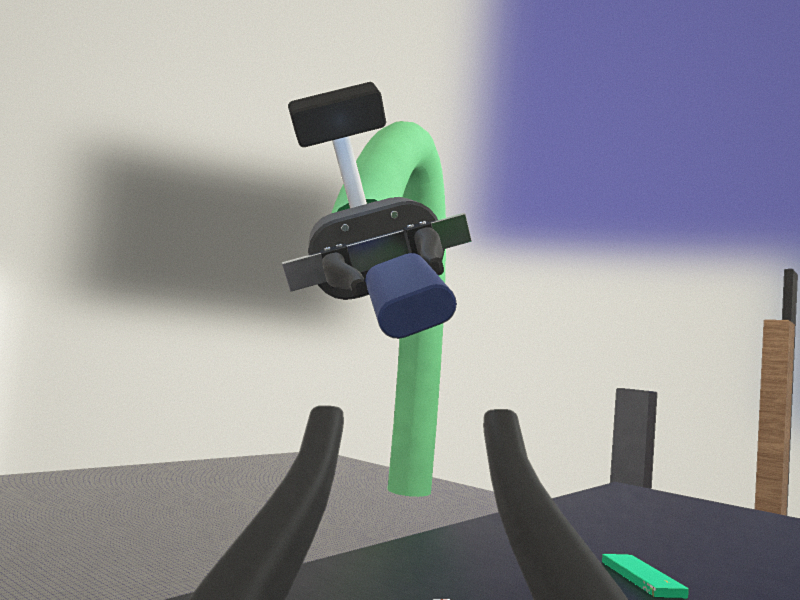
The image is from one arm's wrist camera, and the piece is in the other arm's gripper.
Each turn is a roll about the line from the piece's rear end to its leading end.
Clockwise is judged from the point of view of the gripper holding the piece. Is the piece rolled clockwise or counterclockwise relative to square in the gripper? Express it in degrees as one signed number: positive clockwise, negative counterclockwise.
5
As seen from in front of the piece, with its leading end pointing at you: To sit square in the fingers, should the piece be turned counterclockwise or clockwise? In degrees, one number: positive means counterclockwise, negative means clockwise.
-5
